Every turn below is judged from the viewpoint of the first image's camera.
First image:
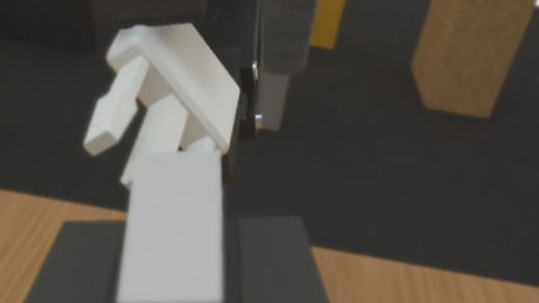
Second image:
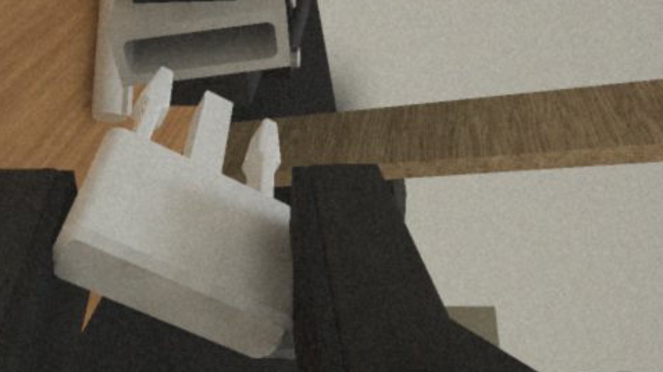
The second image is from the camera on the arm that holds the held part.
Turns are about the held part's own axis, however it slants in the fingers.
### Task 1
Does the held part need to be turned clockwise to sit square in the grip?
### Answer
Yes
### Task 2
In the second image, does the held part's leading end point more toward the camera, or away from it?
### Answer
Away
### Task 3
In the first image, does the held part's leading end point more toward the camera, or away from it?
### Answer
Toward
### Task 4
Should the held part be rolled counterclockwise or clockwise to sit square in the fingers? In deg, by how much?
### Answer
28° clockwise
